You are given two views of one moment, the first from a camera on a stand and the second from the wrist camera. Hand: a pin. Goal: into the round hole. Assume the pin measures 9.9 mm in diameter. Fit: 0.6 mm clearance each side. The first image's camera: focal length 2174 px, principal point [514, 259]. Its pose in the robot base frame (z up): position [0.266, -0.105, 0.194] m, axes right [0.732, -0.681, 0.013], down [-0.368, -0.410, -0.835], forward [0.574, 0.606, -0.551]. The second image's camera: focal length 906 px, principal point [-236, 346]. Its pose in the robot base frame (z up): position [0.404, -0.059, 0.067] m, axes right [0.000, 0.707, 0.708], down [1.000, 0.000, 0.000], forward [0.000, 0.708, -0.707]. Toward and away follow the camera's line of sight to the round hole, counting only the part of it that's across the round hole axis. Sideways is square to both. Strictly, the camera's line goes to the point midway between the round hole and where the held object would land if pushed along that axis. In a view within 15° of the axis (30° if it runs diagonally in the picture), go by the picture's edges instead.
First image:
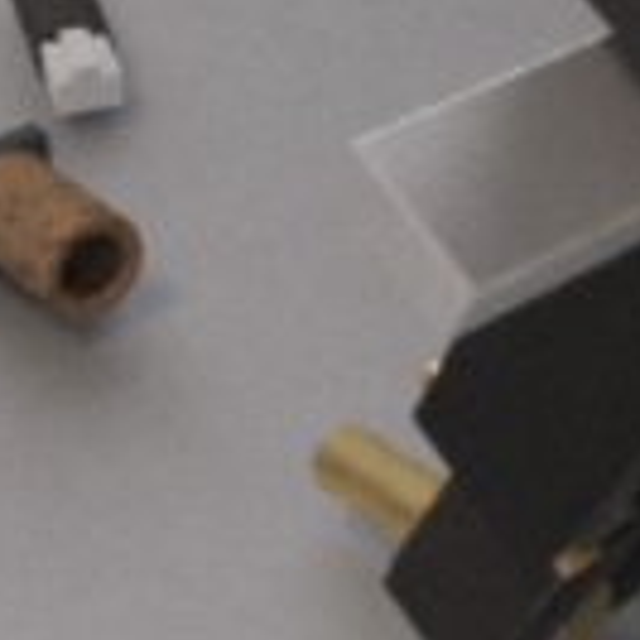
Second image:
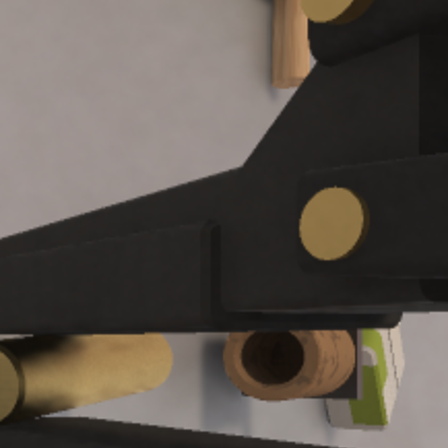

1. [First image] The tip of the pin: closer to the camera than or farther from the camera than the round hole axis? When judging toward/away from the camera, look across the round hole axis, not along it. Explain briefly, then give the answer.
The first image: leading end at [336, 454], round hole at [96, 268]
The second image: leading end at [139, 358], round hole at [270, 356]
Let g be the gap along the axis, d the offset away from the first image's camera, and s the offset downward in the first image
s ≈ 1.1 mm
In the first image it looks 40.2 mm out along the axis: 0.69 g + 0.72 d = 40.2
In the second image it looks -0.2 mm across the axis (down is positive): 0.58 d - 0.81 s = -0.2
Solving: g = 57.0 mm, d = 1.2 mm
So: farther

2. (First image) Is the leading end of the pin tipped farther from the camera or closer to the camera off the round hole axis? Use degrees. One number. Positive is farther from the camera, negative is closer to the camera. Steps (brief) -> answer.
Leading end at [336, 454]
30 mm back along its center line: [497, 554]
If it were straight, that would be at [487, 565]
The difference has a component of 2.0 px farther from the camera
At about 4.4 px/mm, that's 2.0 / 4.4 = 0.5 mm
Its back end leans asin(0.5 / 30) = 1° that way, so its leading end points closer to the camera
So: -1

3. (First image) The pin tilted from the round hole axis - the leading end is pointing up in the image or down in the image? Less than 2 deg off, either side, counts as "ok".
down
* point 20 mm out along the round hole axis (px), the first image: [174, 326]
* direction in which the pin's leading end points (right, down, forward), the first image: [-0.72, -0.37, 0.59]
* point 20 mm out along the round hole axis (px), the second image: [235, 357]
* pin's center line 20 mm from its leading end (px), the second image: [81, 368]
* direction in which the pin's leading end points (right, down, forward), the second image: [0.69, -0.06, 0.72]
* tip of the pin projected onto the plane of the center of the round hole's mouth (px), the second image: [260, 355]
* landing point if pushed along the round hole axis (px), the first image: [96, 278]
